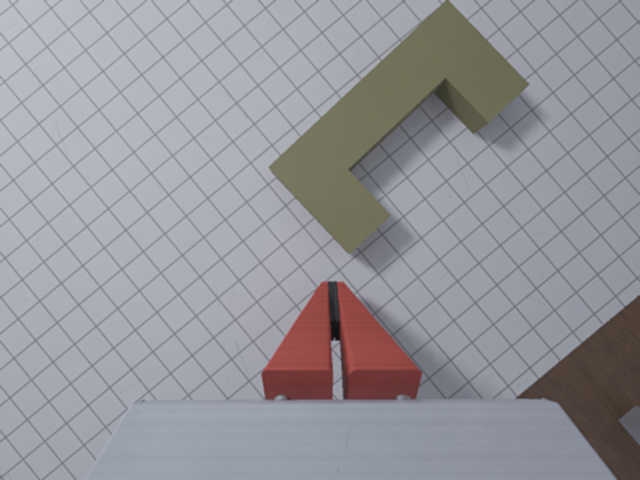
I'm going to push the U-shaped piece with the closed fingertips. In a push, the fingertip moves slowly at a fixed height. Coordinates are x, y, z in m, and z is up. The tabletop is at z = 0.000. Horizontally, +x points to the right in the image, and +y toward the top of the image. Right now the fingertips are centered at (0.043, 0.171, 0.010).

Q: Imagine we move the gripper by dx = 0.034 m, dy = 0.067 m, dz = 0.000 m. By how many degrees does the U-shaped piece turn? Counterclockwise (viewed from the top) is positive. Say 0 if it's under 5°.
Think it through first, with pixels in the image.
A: The push goes from (332, 290) to (397, 163).
In the image, it goes mostly up.
The center of mass is at (387, 123).
The push's line passes right of the center of mass.
Pushing up, right of the center of mass, turns it counterclockwise.
Answer: 10

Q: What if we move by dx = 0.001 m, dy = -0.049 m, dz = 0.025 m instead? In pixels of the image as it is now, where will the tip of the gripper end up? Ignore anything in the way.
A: (337, 411)

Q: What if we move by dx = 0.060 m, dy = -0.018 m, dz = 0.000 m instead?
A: (445, 323)

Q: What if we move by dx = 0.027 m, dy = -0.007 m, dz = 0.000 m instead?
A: (383, 303)
